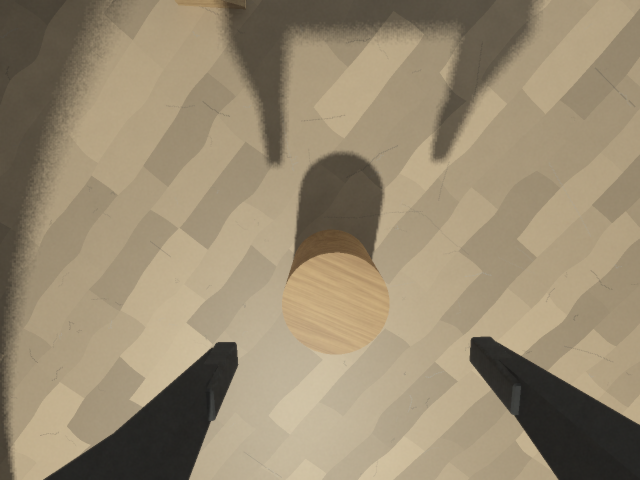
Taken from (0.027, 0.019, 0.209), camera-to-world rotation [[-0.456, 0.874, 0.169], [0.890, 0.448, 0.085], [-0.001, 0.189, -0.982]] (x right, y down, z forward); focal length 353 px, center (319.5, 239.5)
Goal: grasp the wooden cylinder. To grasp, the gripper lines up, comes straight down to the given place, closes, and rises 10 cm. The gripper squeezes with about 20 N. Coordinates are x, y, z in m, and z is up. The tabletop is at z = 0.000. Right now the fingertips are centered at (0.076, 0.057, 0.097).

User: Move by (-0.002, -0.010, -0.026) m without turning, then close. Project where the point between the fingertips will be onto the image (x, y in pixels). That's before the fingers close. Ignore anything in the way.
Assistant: (327, 305)

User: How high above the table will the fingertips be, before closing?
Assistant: 0.071 m

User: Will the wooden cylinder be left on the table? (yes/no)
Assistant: yes

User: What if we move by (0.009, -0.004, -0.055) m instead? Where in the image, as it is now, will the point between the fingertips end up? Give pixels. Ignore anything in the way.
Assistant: (328, 308)

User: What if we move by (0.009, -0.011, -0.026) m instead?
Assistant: (314, 328)

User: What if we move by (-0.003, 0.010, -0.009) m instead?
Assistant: (379, 344)

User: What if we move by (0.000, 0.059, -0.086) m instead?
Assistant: (427, 321)

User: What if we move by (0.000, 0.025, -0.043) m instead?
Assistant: (392, 328)

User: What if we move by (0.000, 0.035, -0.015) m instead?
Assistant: (427, 369)

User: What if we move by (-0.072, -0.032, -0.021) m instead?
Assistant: (364, 121)

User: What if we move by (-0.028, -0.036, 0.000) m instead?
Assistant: (295, 232)
